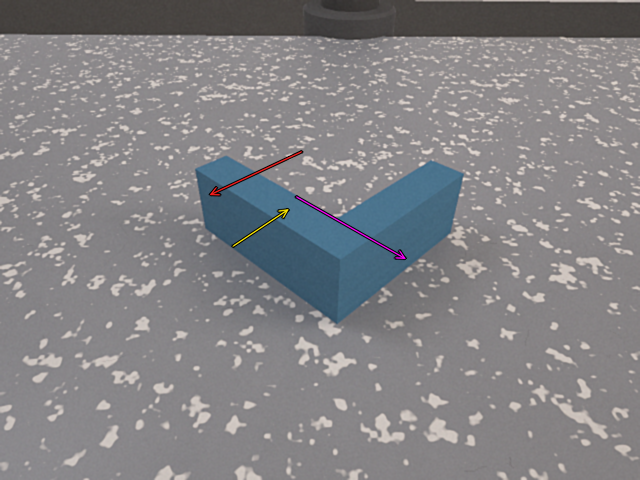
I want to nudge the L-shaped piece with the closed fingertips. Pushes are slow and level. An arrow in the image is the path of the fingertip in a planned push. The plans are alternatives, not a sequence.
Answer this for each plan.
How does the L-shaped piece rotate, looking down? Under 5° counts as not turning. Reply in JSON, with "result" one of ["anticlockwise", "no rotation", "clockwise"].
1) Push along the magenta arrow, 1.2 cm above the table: {"result": "clockwise"}
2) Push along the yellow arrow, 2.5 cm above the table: {"result": "clockwise"}
